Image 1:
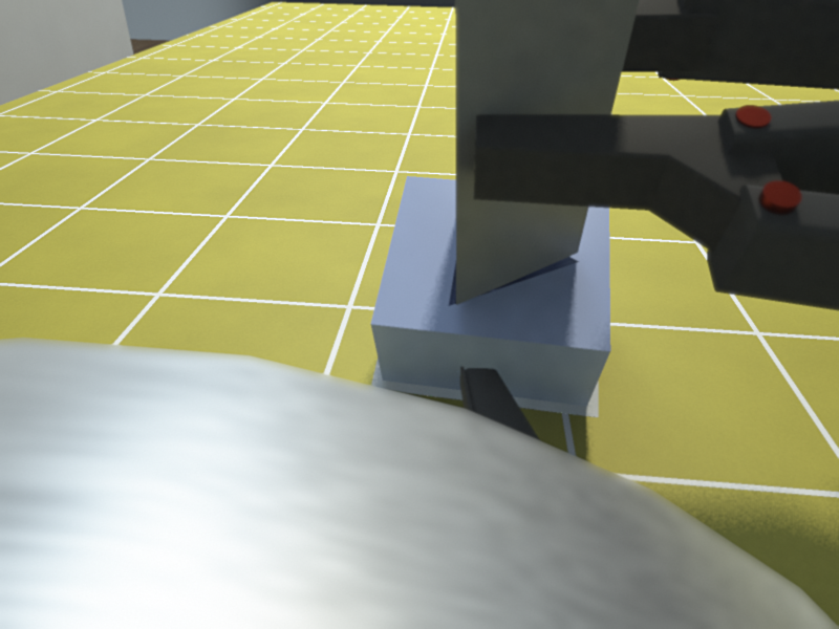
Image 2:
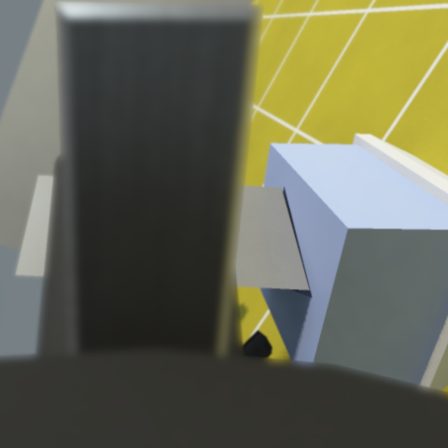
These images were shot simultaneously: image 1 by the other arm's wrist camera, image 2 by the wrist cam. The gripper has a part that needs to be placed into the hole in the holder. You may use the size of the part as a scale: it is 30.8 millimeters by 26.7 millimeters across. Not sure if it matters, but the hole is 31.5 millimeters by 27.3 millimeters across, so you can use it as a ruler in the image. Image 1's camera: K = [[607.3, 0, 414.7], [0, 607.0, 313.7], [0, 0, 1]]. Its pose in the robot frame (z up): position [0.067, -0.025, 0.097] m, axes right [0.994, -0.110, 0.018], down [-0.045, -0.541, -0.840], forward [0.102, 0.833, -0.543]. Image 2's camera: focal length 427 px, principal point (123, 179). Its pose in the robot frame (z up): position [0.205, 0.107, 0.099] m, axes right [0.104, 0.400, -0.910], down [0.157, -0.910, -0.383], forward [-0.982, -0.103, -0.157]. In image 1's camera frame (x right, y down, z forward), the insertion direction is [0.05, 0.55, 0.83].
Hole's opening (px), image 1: (497, 253)
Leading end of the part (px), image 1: (497, 251)
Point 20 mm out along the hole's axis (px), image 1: (503, 190)
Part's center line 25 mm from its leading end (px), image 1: (504, 165)
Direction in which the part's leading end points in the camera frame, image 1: [0.06, 0.58, 0.81]
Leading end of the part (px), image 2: (283, 252)
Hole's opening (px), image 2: (285, 253)
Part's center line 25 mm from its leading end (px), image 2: (189, 248)
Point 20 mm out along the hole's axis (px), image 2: (210, 251)
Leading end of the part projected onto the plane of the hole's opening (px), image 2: (285, 252)
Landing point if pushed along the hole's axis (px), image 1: (497, 253)

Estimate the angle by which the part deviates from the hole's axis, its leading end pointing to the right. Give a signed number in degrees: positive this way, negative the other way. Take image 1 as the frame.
0

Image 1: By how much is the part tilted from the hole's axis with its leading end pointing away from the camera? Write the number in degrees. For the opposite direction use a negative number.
-2
